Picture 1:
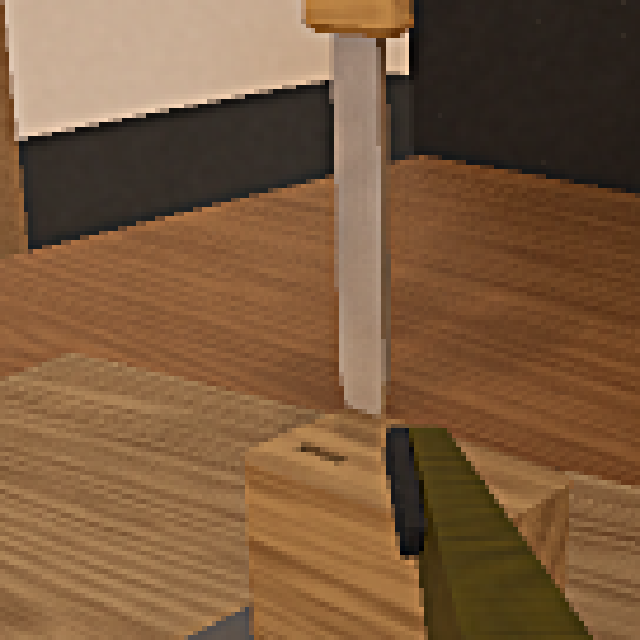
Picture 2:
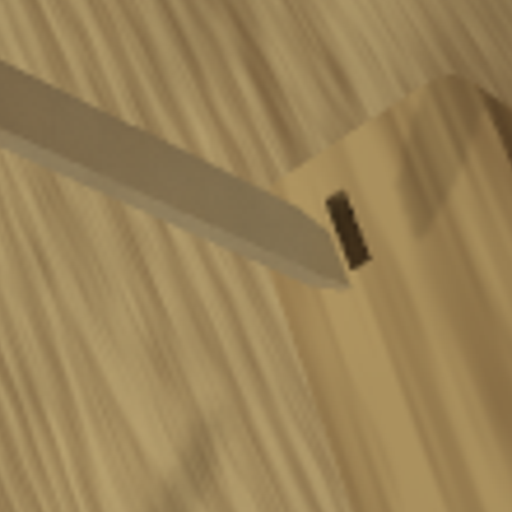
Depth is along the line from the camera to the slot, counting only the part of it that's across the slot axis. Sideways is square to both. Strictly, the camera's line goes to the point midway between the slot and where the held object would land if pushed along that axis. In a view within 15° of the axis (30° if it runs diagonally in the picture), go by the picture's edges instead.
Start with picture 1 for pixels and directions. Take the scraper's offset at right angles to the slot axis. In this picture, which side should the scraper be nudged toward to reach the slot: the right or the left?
It should be nudged toward the left.
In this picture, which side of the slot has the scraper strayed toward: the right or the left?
It has strayed toward the right.
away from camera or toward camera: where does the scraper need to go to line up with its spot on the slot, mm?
away from camera, 5.7 mm
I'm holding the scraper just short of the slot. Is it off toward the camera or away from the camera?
It's off toward the camera.
